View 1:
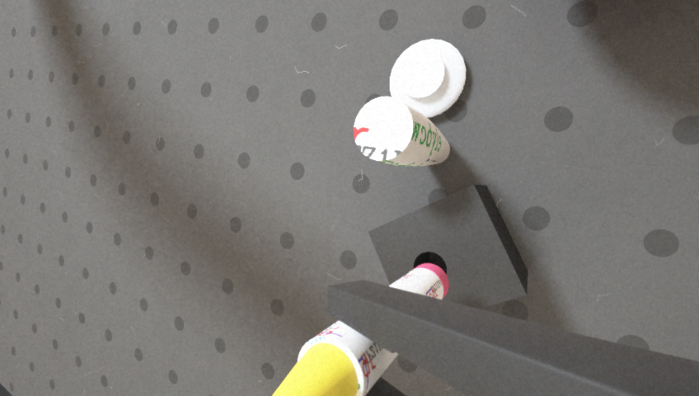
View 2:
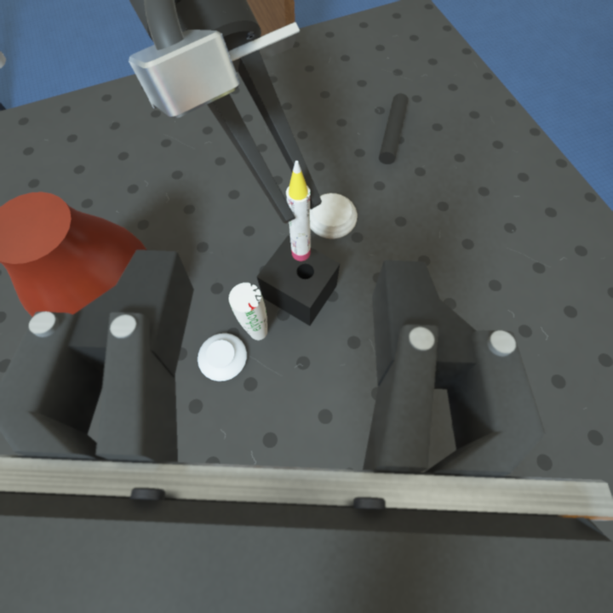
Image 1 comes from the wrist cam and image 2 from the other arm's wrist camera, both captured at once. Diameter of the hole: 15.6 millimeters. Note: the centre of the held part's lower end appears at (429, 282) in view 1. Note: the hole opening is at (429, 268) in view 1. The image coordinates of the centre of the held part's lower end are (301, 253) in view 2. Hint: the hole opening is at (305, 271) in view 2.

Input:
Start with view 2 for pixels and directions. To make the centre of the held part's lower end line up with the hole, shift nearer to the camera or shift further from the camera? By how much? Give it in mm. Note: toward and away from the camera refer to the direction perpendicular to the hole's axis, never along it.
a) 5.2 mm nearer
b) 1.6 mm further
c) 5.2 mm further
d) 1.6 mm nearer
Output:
a

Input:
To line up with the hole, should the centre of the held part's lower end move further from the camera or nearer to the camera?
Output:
Nearer

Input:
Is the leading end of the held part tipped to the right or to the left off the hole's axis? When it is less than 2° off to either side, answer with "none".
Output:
none
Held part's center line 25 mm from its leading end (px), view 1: (410, 299)
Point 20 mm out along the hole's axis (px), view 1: (417, 278)
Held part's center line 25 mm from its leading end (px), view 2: (300, 237)
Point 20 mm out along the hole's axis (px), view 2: (305, 260)
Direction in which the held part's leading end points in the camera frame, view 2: [0.01, 0.38, 0.92]
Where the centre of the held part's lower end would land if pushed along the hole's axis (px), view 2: (301, 266)
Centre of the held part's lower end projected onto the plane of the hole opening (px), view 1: (442, 270)

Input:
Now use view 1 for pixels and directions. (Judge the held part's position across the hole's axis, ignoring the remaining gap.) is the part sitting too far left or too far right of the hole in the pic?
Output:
too far right

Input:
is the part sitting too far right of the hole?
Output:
yes
